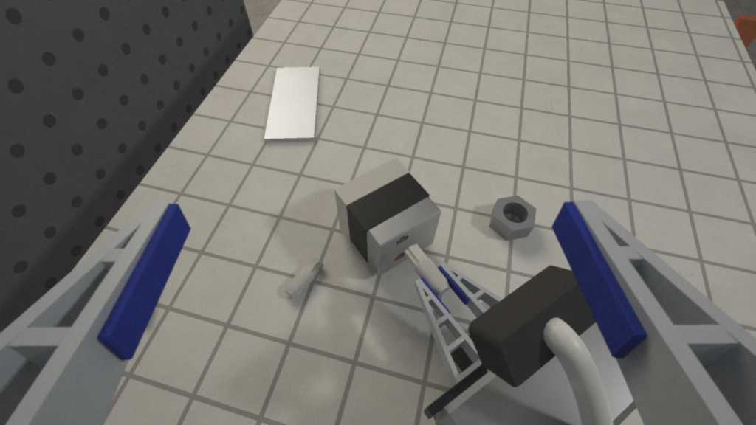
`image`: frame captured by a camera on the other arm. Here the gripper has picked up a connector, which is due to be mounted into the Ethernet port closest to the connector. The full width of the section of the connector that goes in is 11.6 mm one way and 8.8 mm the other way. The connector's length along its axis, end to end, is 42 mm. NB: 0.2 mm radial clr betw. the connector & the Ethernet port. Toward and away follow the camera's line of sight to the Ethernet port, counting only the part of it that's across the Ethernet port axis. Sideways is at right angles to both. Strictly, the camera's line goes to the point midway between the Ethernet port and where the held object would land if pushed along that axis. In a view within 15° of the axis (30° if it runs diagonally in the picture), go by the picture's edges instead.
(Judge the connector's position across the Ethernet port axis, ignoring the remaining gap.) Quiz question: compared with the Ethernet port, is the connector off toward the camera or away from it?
Toward it
